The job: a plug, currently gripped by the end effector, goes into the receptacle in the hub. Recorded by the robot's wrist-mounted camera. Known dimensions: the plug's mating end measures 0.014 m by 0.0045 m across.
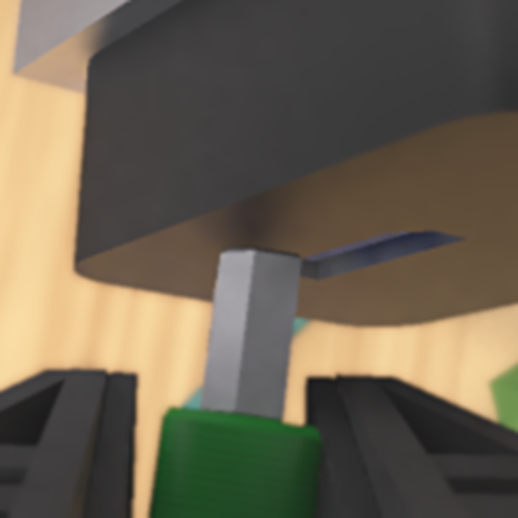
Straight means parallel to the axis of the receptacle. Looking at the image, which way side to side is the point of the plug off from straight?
Right
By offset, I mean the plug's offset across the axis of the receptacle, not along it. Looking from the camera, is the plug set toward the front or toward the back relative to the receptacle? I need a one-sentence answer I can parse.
It is set toward the front.
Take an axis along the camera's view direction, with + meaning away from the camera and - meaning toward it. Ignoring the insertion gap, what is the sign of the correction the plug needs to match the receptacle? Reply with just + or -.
+
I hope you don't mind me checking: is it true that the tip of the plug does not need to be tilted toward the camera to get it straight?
Yes
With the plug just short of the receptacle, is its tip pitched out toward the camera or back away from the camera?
Out toward the camera
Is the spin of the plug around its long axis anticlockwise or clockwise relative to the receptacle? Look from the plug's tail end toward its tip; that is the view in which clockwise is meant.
Anticlockwise
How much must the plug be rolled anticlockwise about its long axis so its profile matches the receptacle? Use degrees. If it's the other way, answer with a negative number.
-34
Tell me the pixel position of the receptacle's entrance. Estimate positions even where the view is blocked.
[361, 255]
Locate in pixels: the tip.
[255, 267]
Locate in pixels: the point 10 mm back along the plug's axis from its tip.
[233, 442]
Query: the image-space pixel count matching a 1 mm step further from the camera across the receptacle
3.9
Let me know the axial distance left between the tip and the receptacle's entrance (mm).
1.8 mm
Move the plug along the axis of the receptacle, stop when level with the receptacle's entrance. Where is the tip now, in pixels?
[255, 238]
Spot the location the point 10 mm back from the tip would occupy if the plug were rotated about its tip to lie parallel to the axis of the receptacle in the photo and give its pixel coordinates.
[255, 443]
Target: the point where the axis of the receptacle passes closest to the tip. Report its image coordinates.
[362, 283]
